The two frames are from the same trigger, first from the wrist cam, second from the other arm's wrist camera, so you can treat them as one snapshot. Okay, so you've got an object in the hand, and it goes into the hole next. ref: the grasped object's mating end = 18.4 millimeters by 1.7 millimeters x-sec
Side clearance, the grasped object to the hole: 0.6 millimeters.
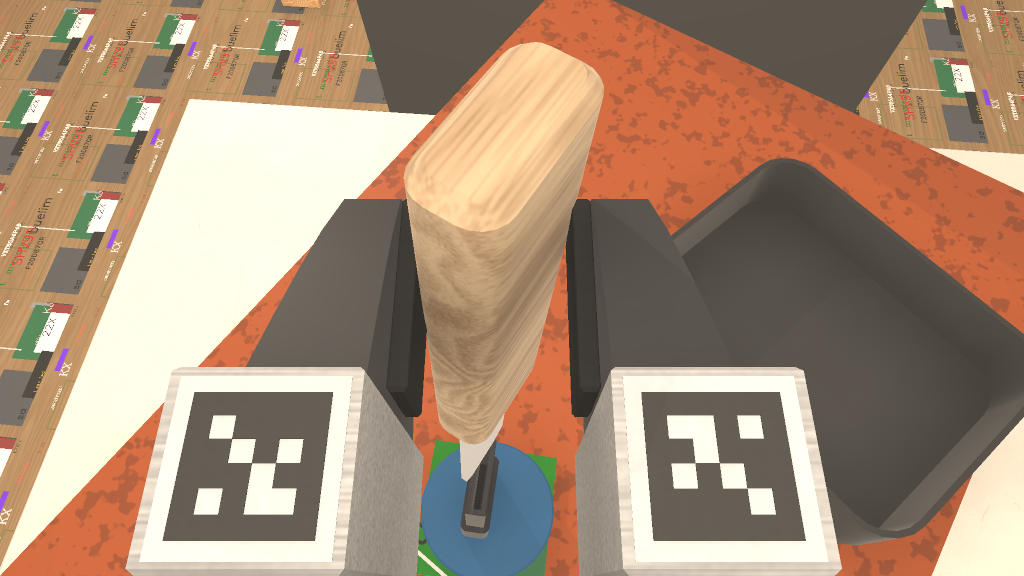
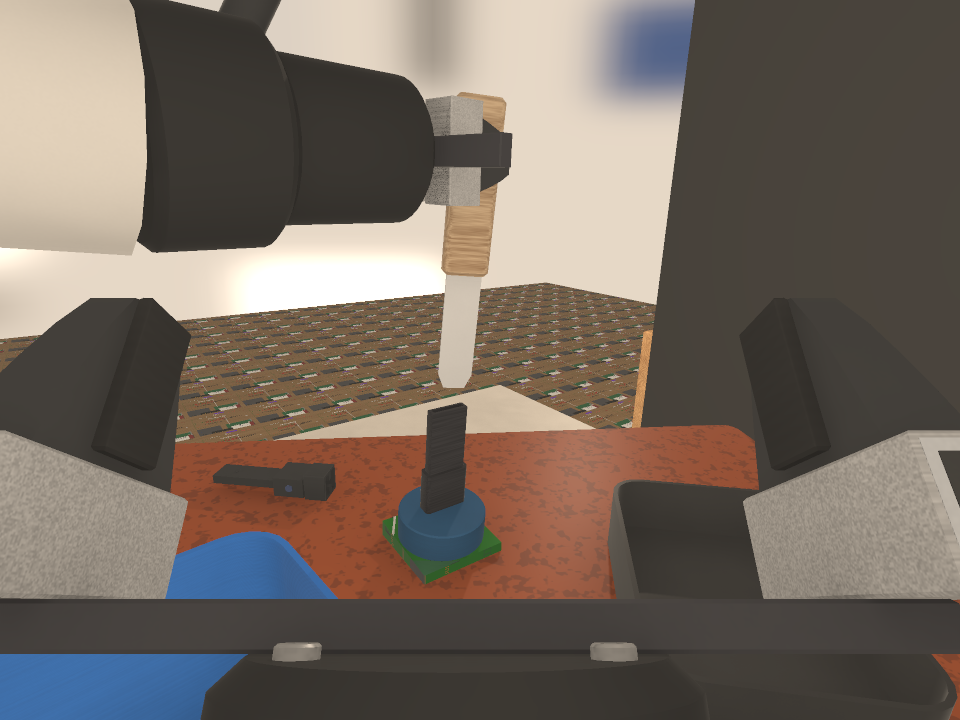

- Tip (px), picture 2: (453, 387)
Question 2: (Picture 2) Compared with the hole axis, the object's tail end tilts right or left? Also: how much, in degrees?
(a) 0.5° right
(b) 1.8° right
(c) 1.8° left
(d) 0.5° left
b
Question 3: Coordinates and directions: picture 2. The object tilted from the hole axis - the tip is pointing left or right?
Left
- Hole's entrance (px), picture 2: (447, 408)
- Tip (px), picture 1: (481, 457)
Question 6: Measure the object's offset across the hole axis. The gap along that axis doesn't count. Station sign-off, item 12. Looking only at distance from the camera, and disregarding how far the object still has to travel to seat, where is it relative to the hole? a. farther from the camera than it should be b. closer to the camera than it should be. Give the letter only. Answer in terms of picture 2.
a
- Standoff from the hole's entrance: 11.7 mm
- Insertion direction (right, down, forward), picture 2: [-0.07, 0.93, 0.36]
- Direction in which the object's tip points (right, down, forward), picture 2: [-0.10, 0.93, 0.34]
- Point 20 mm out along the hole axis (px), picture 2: (449, 375)
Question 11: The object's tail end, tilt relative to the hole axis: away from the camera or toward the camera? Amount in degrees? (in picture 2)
Away, 1.2°
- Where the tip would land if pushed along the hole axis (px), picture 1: (481, 464)
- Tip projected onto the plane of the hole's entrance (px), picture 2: (452, 406)
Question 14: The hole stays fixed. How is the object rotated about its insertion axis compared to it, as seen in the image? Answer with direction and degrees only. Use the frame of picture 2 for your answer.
clockwise 23.7 degrees
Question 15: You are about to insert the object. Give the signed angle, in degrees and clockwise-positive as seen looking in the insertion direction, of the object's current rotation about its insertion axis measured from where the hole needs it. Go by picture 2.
+23.7°
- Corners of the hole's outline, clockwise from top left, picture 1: (481, 442), (490, 444), (480, 509), (471, 508)
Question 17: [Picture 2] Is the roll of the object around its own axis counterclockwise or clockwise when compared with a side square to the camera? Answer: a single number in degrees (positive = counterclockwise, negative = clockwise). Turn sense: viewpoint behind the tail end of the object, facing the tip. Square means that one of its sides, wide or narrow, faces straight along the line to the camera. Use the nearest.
10.8
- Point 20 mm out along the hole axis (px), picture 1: (482, 464)
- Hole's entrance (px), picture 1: (481, 475)
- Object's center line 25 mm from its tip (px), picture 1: (483, 436)
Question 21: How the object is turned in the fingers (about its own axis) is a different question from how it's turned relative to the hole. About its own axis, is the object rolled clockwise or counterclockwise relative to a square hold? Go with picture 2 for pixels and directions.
Clockwise
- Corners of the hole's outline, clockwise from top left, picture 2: (431, 410), (460, 403), (463, 405), (433, 412)
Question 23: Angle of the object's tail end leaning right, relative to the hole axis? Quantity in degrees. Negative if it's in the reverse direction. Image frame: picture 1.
0.3
